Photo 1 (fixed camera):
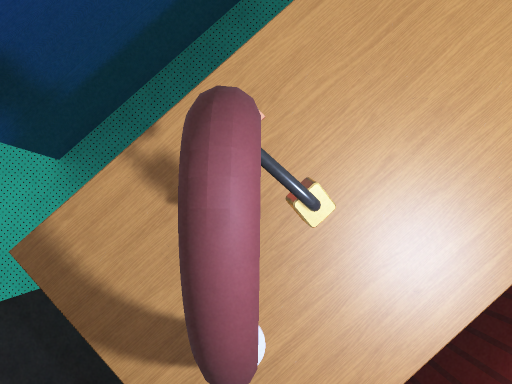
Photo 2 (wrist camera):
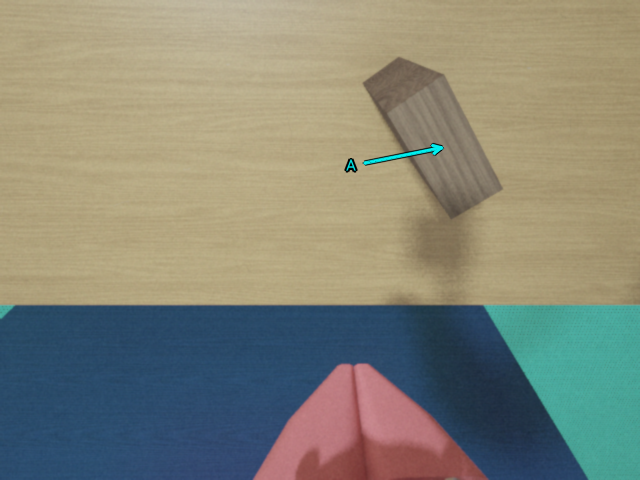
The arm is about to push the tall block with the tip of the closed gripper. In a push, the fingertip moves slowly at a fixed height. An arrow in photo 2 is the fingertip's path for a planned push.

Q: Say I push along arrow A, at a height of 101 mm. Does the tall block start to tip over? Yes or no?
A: Yes
